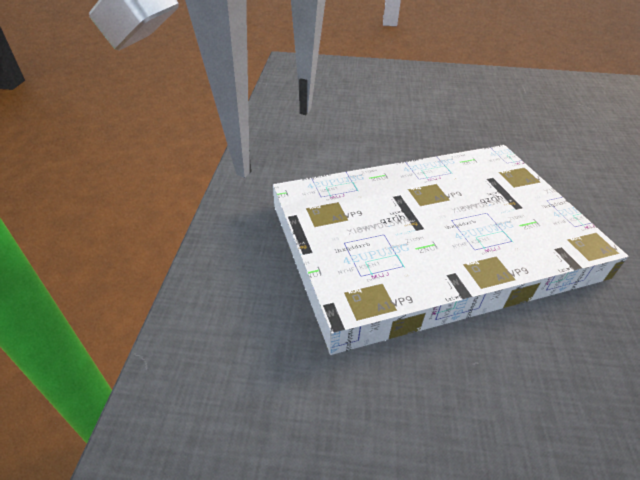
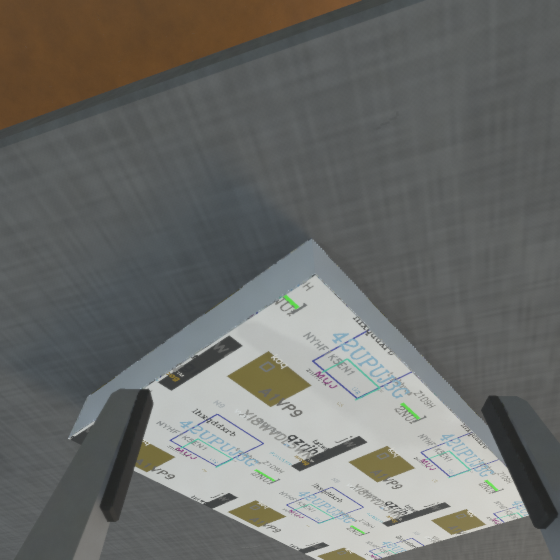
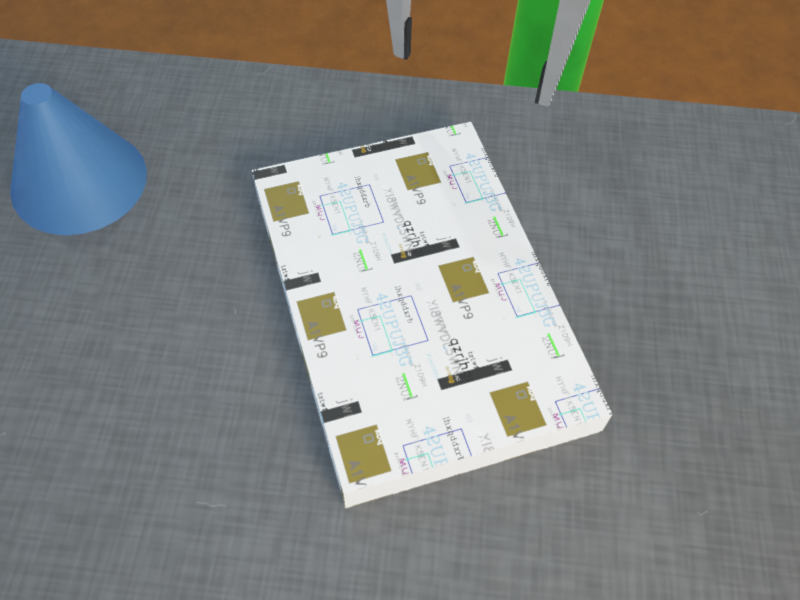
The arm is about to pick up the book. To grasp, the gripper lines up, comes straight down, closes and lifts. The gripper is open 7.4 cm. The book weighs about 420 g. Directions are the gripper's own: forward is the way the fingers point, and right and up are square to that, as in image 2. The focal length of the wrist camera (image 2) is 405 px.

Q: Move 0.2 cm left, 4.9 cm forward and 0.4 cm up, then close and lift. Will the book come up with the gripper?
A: No
